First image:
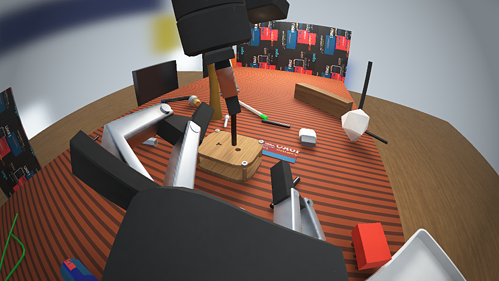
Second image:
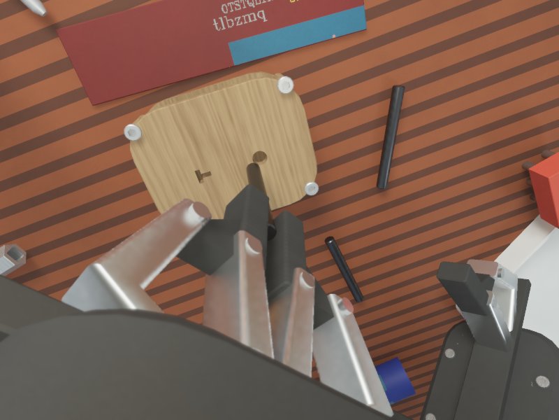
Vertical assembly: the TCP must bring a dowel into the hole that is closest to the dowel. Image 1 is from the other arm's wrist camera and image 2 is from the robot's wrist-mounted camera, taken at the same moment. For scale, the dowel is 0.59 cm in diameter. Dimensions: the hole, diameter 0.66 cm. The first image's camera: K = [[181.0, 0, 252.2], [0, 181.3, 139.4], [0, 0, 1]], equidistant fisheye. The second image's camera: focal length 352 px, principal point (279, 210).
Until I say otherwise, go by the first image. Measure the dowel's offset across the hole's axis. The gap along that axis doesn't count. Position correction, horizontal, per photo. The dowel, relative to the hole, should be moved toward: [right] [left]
Right

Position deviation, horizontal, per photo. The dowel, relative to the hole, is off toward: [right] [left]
Left
